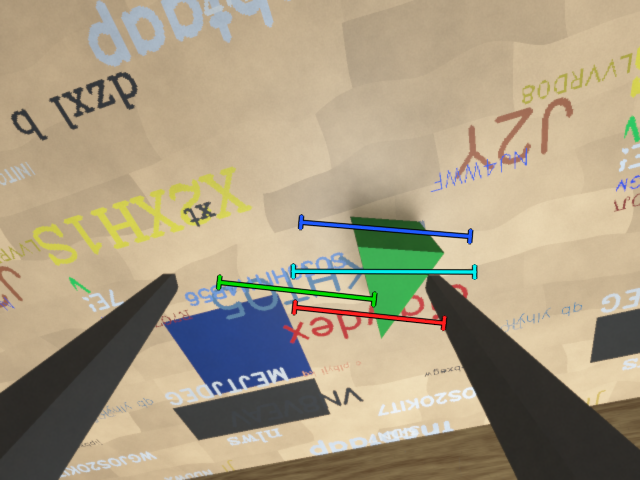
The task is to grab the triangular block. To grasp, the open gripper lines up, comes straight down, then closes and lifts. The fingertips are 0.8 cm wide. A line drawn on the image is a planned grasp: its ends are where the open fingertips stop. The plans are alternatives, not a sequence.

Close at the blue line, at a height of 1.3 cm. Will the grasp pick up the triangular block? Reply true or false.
true

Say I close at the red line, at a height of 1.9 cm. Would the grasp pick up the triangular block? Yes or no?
Yes

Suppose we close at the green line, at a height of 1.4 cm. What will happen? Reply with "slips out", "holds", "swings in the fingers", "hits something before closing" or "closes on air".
hits something before closing
